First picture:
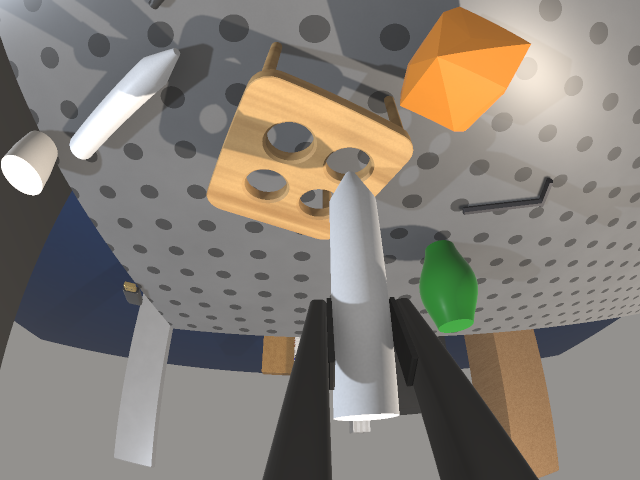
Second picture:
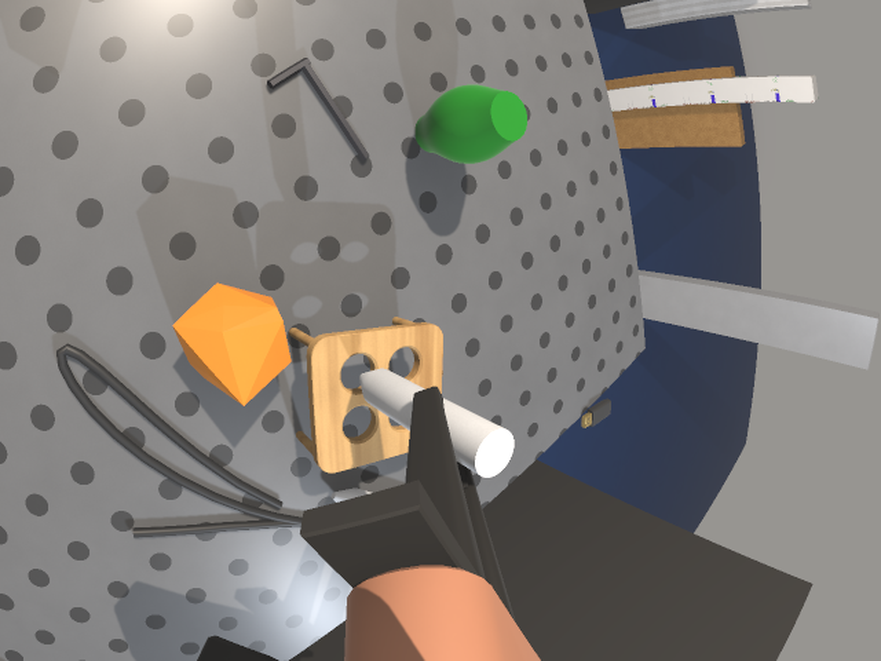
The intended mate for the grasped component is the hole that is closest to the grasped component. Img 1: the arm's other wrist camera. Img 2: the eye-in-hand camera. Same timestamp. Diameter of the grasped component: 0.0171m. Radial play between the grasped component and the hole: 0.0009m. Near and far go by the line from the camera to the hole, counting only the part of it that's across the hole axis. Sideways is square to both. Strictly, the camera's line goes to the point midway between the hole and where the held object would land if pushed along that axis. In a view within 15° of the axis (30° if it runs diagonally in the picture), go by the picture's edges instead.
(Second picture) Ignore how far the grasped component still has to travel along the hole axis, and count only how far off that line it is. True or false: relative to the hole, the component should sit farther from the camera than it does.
True
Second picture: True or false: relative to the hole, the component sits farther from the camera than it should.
False
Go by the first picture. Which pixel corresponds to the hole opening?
(348, 167)
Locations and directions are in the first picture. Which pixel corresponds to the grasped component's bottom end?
(350, 175)
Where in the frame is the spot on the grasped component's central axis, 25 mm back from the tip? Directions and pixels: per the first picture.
(354, 224)
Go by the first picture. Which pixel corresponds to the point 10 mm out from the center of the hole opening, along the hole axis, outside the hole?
(350, 184)
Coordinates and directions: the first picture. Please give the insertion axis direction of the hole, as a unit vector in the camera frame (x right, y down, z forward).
[-0.01, -0.81, 0.58]
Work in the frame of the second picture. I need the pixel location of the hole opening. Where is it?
(359, 373)
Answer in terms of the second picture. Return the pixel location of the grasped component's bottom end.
(363, 377)
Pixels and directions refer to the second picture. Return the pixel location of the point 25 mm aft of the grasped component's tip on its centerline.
(390, 394)
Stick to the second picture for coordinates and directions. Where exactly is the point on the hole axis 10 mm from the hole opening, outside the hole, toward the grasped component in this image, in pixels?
(369, 379)
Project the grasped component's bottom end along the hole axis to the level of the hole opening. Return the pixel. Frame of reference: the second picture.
(357, 374)
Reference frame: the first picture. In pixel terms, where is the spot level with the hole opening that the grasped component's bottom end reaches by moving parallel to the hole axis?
(349, 165)
